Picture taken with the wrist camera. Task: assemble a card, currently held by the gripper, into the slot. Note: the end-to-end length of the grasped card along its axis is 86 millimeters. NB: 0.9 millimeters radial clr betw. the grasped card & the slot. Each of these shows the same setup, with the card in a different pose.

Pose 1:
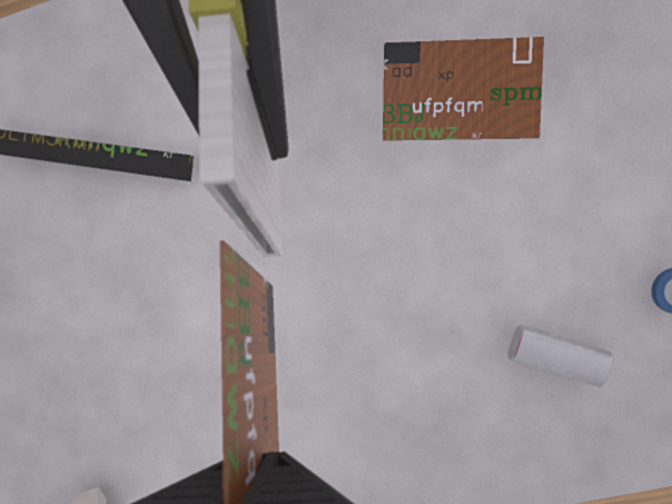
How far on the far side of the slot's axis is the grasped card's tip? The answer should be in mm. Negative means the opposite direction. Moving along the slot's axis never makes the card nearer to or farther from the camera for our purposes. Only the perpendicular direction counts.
-0.4
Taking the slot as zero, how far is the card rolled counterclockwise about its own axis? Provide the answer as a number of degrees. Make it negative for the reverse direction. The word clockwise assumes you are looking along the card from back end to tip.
-0.4
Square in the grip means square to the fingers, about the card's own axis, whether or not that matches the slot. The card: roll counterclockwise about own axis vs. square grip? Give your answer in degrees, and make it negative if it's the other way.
-0.4
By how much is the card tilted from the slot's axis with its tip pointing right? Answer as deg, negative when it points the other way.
0.1
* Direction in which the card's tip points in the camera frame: [-0.06, -0.98, 0.20]

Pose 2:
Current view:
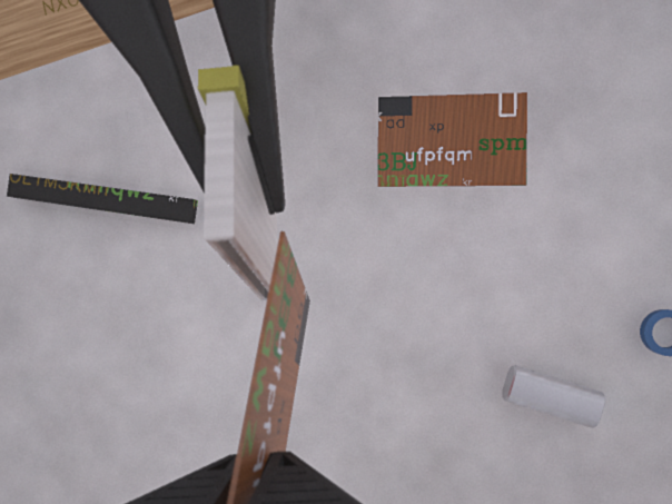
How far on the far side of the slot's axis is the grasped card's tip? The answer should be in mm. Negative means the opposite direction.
-7.9
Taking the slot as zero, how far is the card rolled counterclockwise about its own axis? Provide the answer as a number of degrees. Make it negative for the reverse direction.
0.2
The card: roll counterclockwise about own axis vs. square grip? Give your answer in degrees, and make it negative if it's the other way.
-0.2
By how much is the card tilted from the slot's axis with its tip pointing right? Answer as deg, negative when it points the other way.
12.0
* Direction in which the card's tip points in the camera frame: [0.15, -0.94, 0.31]

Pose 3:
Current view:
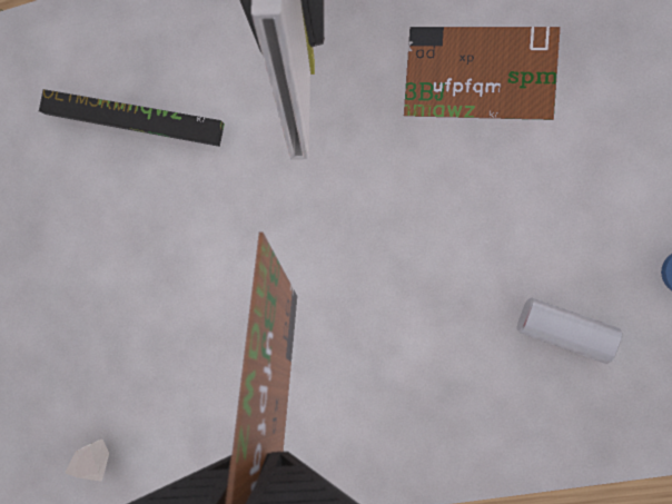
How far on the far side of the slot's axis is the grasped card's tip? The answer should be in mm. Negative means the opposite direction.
3.9
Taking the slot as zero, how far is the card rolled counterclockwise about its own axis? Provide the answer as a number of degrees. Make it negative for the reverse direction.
0.0
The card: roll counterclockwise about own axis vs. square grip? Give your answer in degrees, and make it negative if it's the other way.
0.0
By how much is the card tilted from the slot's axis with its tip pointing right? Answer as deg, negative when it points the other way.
3.8
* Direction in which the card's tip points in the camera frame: [0.07, -0.96, 0.29]

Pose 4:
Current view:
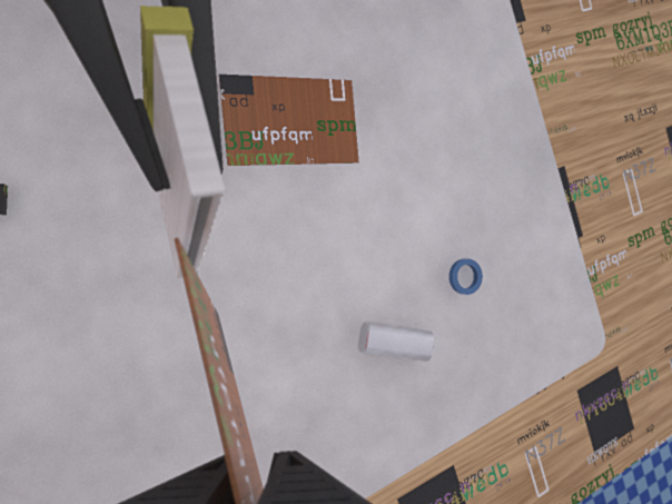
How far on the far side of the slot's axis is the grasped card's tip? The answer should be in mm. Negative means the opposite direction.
6.6
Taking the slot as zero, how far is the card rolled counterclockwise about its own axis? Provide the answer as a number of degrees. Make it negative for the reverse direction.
13.8
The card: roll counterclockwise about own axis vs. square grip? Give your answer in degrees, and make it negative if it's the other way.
-8.0
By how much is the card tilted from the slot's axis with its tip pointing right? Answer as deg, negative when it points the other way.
-0.8
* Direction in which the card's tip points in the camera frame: [-0.32, -0.88, 0.35]
